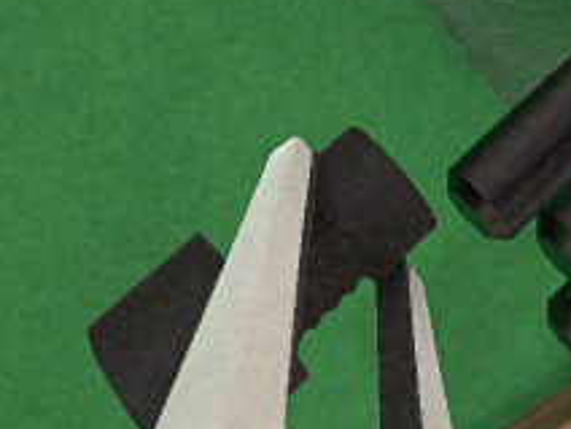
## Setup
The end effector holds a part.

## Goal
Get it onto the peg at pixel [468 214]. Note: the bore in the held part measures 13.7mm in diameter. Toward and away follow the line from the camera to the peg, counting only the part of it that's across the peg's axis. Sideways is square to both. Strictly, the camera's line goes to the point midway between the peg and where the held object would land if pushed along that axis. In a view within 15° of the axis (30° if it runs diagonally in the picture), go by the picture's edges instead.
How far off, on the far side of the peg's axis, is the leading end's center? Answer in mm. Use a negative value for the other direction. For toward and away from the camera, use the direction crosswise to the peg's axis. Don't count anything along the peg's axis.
-10.0
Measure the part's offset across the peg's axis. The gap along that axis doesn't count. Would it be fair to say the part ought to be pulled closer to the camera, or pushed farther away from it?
pushed
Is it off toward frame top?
Yes
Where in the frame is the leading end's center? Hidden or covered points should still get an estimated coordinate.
(393, 175)
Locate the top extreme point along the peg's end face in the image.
(446, 189)
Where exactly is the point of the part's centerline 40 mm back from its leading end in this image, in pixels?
(149, 395)
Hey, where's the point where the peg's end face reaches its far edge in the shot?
(464, 217)
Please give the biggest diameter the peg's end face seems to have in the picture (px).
67 px
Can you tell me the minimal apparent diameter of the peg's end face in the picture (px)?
11 px
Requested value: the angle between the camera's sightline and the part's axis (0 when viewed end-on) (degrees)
81°
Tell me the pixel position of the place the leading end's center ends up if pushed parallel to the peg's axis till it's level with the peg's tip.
(424, 145)
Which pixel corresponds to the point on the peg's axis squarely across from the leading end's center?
(439, 243)
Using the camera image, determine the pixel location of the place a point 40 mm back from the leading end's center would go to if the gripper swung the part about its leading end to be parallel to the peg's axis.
(152, 399)
